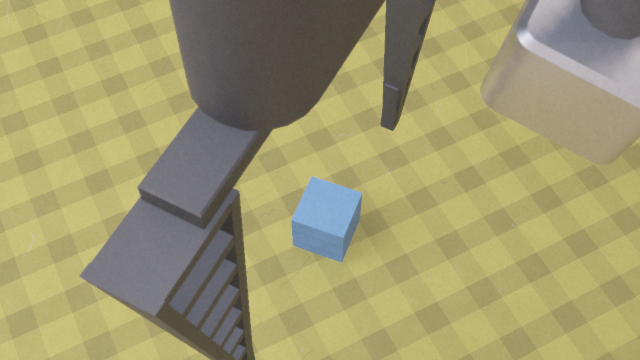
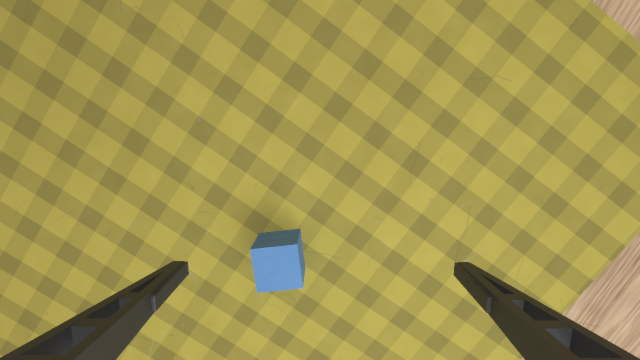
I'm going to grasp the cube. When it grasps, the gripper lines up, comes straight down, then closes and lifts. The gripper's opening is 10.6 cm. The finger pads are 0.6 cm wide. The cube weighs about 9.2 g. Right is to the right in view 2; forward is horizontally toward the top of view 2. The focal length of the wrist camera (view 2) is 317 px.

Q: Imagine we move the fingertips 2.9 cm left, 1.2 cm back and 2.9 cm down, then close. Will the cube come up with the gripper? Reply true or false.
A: true

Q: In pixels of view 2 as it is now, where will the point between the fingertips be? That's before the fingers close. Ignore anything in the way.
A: [263, 264]

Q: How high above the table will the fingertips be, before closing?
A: 1.0 cm

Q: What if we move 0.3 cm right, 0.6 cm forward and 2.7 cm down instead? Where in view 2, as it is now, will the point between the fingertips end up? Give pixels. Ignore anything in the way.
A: [326, 231]
